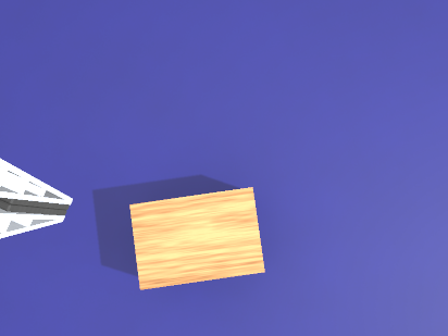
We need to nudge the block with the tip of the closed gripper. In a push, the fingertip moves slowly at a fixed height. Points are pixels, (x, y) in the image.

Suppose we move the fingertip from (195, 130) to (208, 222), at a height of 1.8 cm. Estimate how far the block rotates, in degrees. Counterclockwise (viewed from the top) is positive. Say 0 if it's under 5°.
-22

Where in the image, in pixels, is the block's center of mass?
(200, 237)
